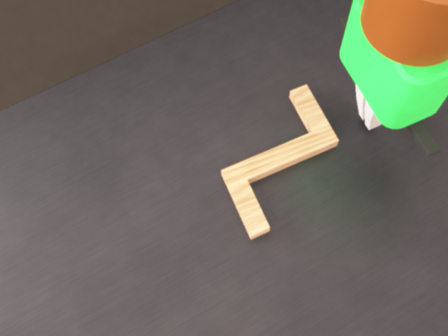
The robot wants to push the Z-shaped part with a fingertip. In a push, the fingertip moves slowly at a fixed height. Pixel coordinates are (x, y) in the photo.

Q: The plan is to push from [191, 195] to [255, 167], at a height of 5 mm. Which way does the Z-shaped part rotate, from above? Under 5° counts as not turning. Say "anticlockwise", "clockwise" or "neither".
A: neither
